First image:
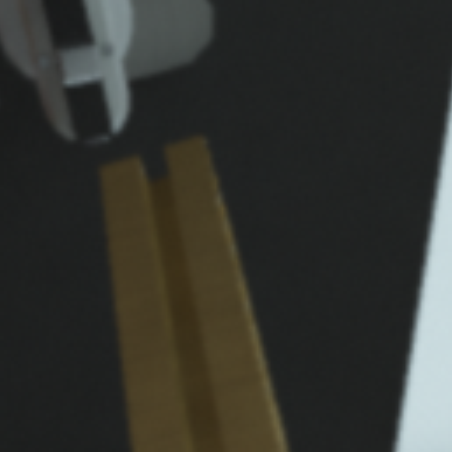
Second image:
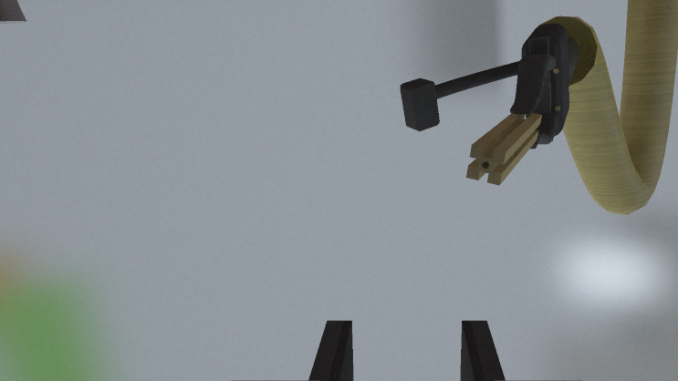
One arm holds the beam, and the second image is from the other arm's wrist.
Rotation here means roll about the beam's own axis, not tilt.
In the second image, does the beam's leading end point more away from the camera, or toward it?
toward

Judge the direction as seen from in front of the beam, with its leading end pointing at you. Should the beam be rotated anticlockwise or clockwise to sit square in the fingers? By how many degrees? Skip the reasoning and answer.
anticlockwise, 13 degrees

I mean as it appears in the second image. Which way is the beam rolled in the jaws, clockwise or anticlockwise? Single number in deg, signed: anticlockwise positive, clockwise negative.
-13

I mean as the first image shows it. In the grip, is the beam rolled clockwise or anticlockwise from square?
anticlockwise

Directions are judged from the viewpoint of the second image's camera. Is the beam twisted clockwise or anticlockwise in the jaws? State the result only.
clockwise
